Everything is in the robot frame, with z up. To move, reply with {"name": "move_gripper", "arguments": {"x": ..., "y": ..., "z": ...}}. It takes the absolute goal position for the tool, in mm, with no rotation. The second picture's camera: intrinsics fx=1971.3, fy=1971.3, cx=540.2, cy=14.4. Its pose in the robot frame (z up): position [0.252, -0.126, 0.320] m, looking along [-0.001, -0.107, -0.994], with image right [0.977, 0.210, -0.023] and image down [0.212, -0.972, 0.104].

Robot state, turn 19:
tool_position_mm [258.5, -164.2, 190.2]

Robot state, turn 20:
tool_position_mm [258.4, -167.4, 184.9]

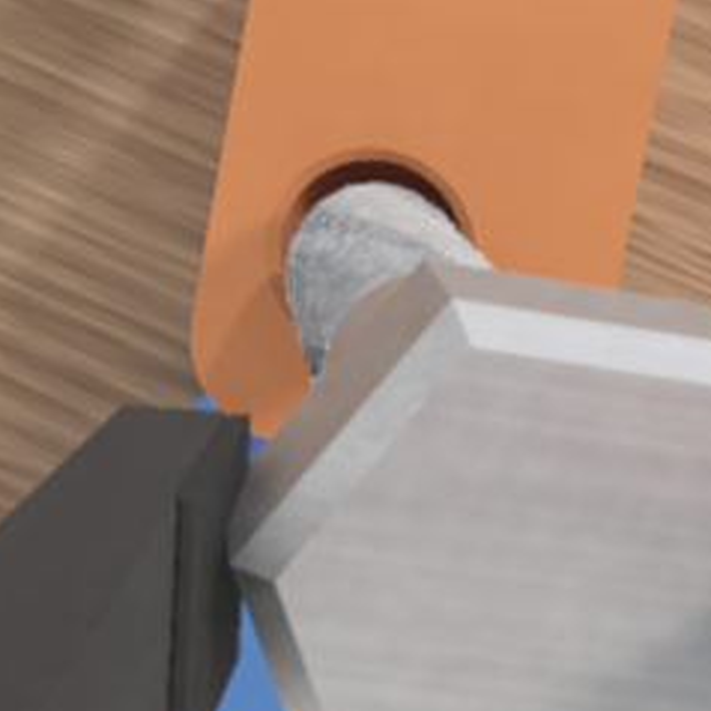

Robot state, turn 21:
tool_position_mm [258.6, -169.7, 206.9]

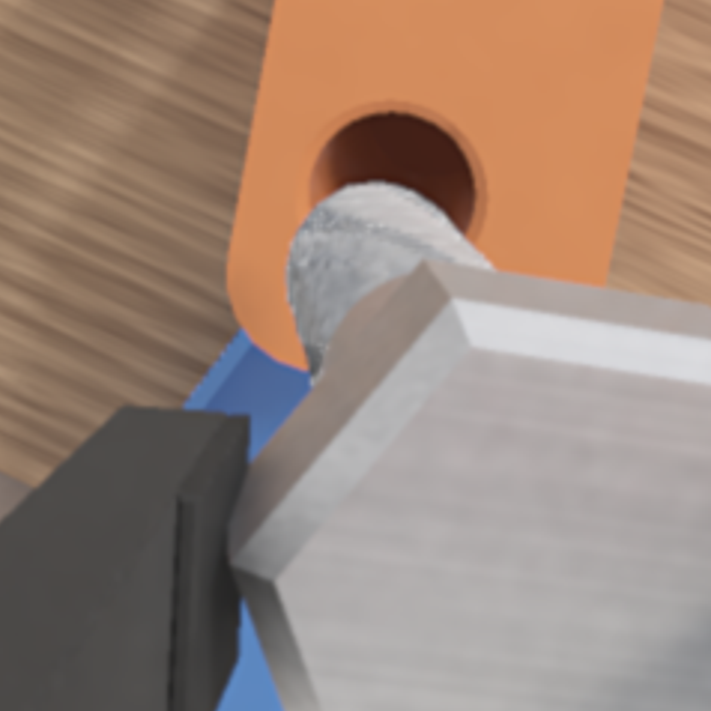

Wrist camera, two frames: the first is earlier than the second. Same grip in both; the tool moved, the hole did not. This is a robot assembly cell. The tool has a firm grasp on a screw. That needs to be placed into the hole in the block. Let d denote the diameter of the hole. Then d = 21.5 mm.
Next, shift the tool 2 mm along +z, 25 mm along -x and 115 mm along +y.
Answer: {"name": "move_gripper", "arguments": {"x": 233.6, "y": -54.7, "z": 208.9}}
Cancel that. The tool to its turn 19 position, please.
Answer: {"name": "move_gripper", "arguments": {"x": 258.5, "y": -164.2, "z": 190.2}}
